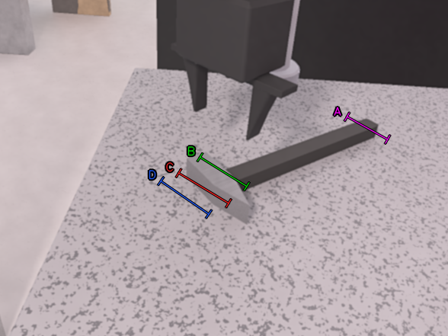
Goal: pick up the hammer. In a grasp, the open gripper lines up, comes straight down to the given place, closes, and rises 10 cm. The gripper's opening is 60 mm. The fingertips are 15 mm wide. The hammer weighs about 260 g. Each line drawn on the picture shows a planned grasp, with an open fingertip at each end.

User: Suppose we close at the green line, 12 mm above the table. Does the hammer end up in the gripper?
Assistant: Yes
